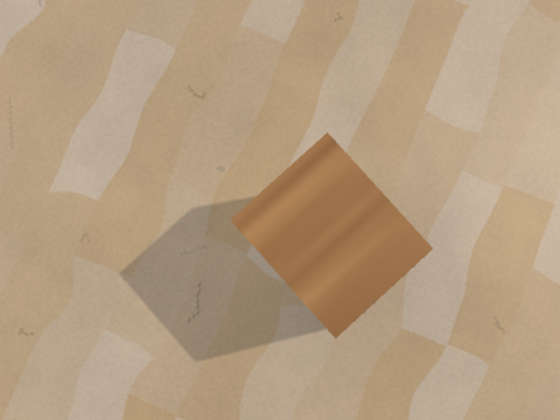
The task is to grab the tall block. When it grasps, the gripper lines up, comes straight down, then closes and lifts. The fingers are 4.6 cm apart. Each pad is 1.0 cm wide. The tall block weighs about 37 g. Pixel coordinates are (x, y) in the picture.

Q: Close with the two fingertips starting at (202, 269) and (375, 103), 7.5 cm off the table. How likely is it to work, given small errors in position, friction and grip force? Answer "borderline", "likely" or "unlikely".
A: likely
